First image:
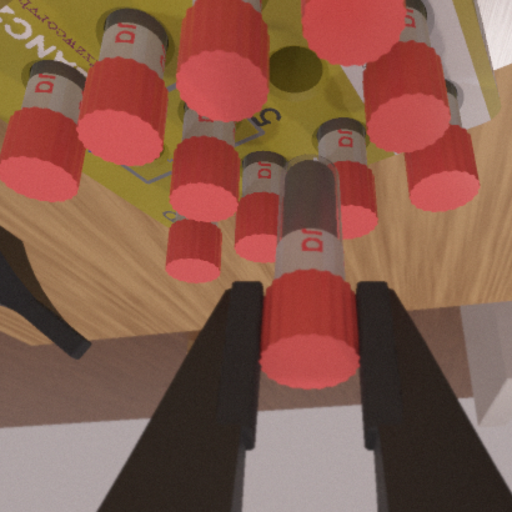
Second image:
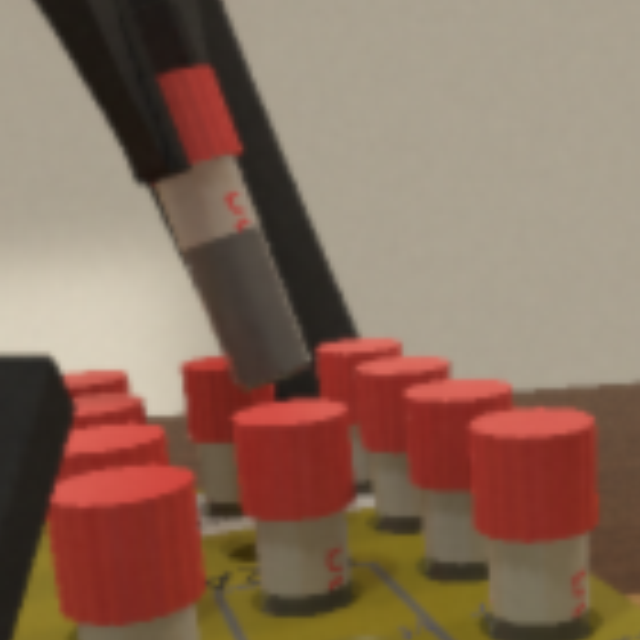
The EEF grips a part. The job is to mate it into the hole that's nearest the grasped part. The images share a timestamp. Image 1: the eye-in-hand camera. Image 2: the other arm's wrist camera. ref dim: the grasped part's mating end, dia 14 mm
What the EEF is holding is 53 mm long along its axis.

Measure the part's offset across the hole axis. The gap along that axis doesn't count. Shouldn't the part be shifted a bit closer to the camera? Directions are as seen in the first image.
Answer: Yes
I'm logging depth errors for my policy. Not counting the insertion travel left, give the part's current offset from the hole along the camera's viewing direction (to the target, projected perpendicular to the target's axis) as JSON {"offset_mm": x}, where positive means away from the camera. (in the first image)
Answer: {"offset_mm": 2.8}
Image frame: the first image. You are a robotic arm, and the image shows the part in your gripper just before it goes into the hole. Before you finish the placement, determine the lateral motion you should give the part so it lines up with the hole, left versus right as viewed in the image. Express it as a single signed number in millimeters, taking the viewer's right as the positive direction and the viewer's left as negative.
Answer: -3.2 mm
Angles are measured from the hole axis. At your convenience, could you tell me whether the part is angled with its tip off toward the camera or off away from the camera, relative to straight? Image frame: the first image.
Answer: Away
